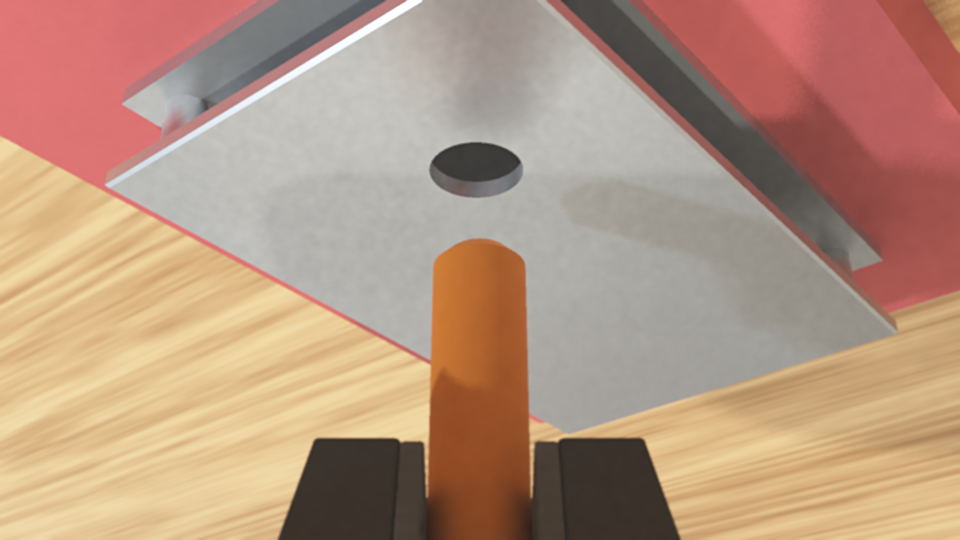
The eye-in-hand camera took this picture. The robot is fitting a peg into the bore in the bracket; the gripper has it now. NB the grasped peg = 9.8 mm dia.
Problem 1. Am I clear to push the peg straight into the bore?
Yes. It's lined up and straight, so slide it straight in.

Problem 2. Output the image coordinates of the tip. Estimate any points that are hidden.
(479, 254)

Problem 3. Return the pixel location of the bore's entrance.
(476, 170)

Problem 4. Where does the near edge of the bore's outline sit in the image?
(476, 142)

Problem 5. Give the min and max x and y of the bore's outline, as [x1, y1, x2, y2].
[429, 142, 523, 197]

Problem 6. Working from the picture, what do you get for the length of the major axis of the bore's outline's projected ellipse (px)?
94

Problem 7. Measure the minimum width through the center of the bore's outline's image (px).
56

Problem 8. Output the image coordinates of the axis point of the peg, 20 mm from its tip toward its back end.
(479, 428)

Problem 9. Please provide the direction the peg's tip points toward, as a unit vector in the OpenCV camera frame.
[0.00, -0.85, 0.52]

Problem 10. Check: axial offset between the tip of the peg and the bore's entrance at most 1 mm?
no

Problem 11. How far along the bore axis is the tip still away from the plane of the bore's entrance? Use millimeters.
11.0 mm

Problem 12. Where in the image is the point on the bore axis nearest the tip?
(476, 254)

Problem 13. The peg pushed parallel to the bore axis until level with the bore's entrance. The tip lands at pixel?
(479, 170)
